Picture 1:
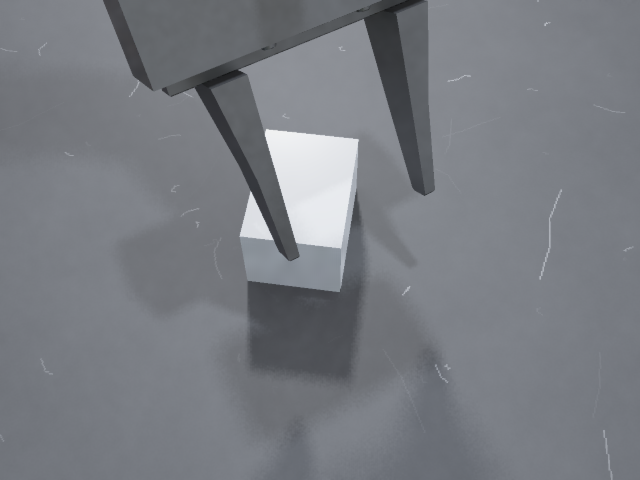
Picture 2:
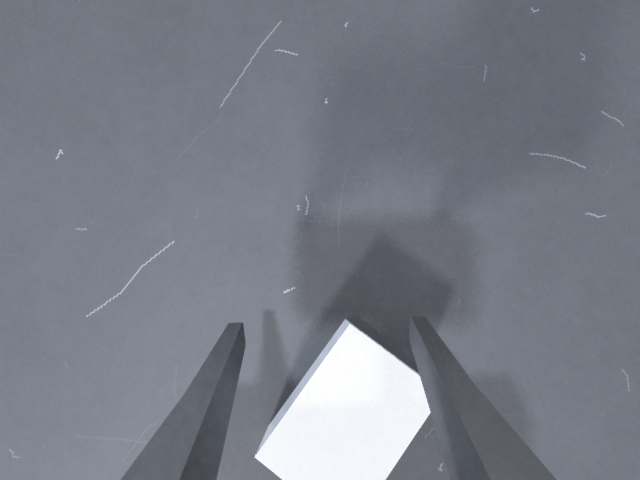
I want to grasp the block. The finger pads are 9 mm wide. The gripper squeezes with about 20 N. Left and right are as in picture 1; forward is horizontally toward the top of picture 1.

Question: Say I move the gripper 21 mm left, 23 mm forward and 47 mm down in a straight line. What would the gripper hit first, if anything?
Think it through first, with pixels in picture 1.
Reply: Path of the gripper's tip: (358, 222) to (305, 240)
Height above the table: 43 mm to -4 mm
After 15 mm, a finger hits the block at (272, 239).
Answer: The block
